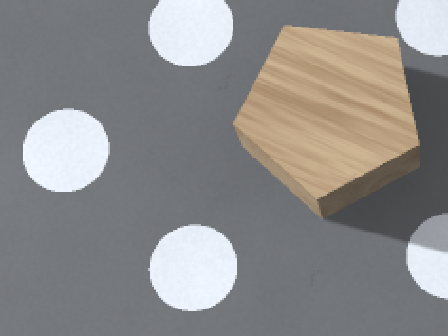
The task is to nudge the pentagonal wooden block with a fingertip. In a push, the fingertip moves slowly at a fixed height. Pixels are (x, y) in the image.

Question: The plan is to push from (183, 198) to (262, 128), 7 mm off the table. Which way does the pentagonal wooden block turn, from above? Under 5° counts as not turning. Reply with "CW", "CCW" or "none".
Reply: CW
